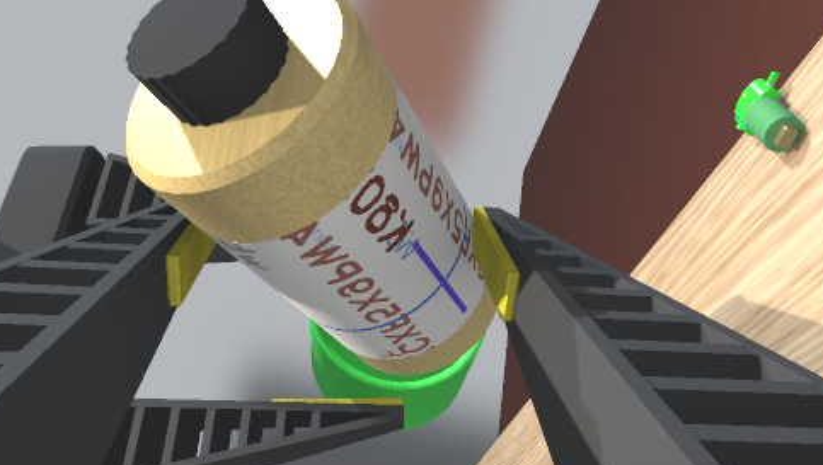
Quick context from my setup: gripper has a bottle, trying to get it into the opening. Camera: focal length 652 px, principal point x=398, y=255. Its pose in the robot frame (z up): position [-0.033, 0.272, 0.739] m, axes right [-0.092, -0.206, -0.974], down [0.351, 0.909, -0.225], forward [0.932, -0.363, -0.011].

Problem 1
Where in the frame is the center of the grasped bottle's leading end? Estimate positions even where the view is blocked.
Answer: x=420, y=296
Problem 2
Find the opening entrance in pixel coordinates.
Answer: x=399, y=304
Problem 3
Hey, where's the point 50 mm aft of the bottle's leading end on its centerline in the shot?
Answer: x=341, y=203
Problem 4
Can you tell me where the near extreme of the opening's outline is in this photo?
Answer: x=382, y=377
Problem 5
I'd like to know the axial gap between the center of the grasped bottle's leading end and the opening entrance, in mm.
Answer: 19.0 mm
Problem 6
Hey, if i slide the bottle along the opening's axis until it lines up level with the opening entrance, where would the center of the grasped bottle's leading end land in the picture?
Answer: x=413, y=325
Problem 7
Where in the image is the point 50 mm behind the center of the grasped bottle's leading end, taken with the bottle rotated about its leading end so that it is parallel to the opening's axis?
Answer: x=446, y=190
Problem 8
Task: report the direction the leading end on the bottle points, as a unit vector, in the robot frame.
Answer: [0.86, 0.07, -0.50]
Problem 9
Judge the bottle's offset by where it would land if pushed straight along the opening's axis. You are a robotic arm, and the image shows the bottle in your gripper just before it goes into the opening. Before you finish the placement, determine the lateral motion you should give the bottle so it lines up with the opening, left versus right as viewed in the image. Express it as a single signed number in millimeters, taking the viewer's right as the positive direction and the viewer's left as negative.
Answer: -5.6 mm
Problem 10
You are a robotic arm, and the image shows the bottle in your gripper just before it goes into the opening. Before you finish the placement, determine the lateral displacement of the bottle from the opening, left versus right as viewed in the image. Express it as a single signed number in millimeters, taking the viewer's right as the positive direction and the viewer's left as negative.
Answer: +5.6 mm
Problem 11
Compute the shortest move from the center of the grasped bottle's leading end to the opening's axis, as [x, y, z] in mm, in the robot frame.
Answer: [1.5, -6.2, 5.5]
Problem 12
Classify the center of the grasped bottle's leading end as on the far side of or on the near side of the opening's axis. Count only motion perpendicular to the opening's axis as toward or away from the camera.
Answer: near side
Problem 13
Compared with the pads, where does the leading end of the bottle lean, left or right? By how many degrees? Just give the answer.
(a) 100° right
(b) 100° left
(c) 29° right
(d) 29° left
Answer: c
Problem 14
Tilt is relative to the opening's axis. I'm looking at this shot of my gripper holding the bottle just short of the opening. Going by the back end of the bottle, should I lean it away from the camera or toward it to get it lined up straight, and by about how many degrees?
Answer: Away from the camera, 7°
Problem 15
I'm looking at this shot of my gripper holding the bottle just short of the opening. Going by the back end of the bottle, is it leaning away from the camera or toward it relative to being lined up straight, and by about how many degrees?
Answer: Toward the camera, 7°
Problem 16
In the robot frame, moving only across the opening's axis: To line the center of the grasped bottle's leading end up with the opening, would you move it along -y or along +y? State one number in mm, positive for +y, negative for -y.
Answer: -6.2
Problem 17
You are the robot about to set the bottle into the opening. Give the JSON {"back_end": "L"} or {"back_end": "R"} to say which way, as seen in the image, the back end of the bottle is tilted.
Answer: {"back_end": "L"}
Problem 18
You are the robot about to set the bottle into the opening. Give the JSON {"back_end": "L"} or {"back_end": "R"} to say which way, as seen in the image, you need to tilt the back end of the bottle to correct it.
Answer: {"back_end": "R"}
